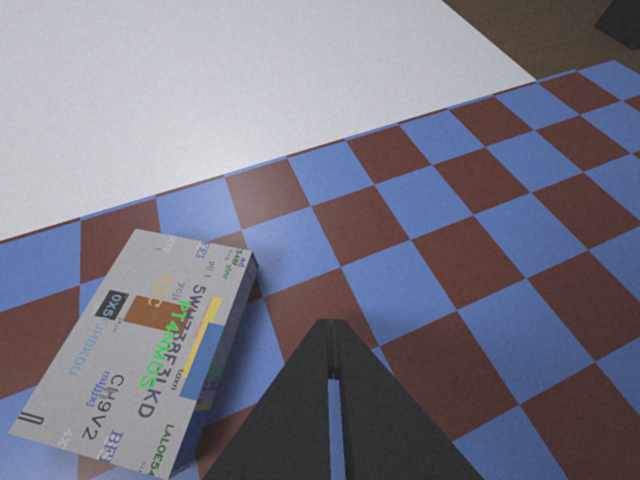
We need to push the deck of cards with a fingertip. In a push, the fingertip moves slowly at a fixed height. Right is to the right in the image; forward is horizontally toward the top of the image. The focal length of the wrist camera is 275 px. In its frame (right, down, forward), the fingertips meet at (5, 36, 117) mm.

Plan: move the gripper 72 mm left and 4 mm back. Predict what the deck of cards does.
It slides along with almost no turn.
